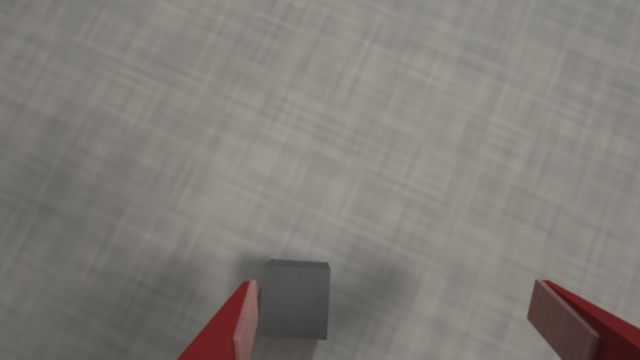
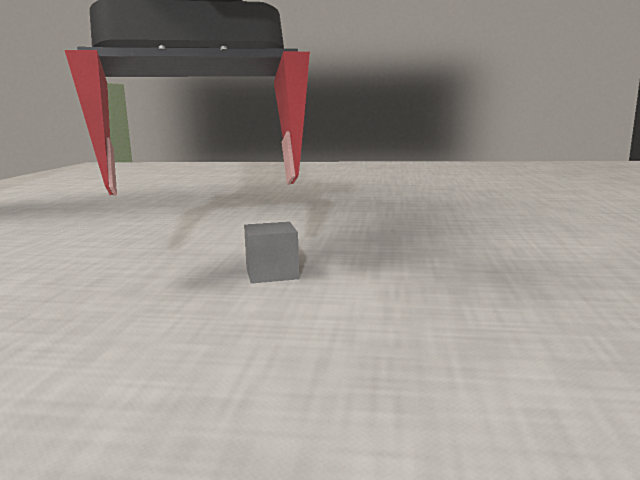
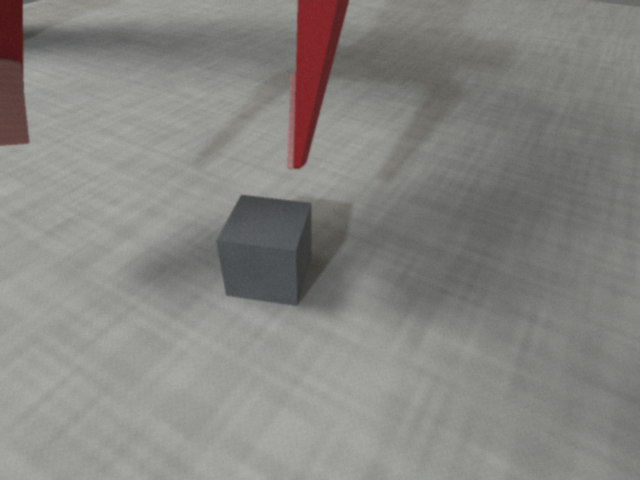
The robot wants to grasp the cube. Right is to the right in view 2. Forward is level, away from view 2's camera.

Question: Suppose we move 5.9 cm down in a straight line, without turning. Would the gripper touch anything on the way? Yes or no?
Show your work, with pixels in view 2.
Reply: Path of the gripper's tip: [206, 186] to [213, 285]
Height above the table: 5.8 cm to -0.1 cm
After 2.7 cm, a finger hits the cube at [289, 227].
Answer: Yes
